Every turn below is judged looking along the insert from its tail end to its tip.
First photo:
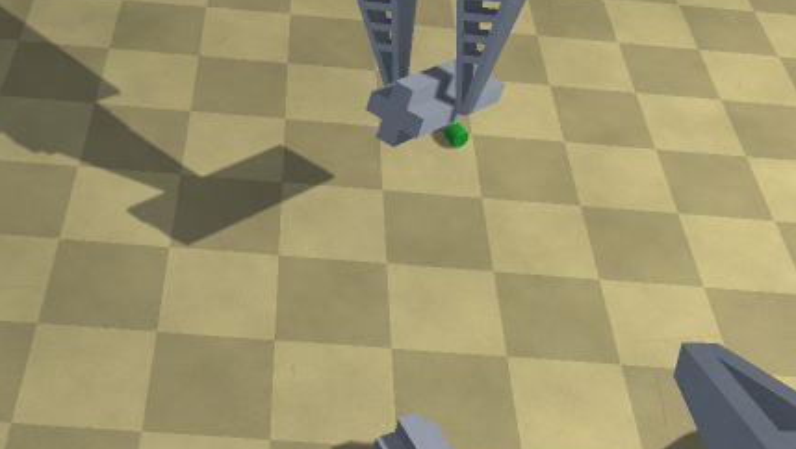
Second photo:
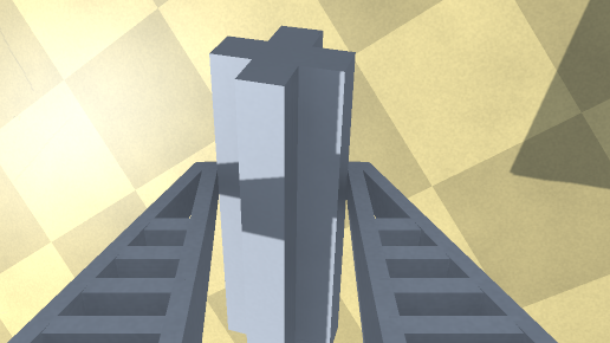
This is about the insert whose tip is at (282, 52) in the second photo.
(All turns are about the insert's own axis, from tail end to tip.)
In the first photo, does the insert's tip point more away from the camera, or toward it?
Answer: toward

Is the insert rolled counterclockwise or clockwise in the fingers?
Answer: counterclockwise

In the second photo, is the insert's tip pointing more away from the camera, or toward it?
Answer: toward
